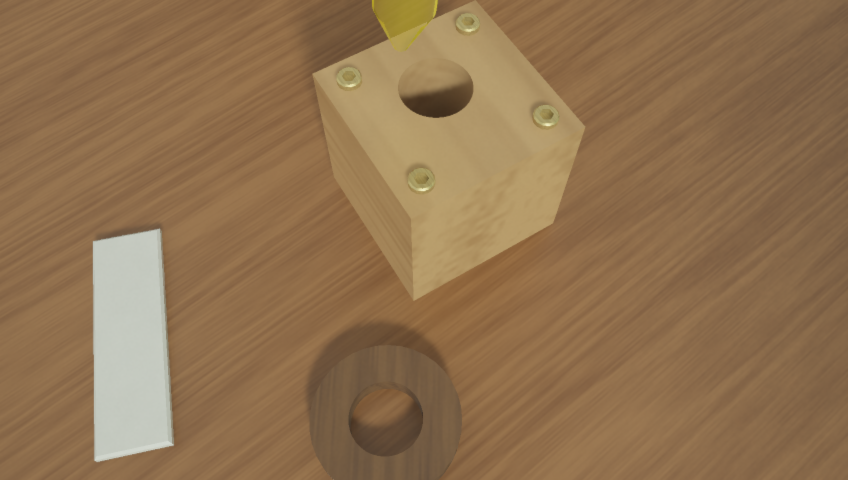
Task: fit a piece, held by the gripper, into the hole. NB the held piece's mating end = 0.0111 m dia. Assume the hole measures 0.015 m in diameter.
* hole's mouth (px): [435, 87]
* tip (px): [400, 45]
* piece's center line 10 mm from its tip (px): [404, 5]
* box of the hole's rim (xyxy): [398, 58, 473, 117]
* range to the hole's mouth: 14.4 cm
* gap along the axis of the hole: 11.7 mm
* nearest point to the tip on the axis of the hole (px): [436, 46]
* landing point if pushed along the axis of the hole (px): [402, 87]
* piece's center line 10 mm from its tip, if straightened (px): [398, 5]
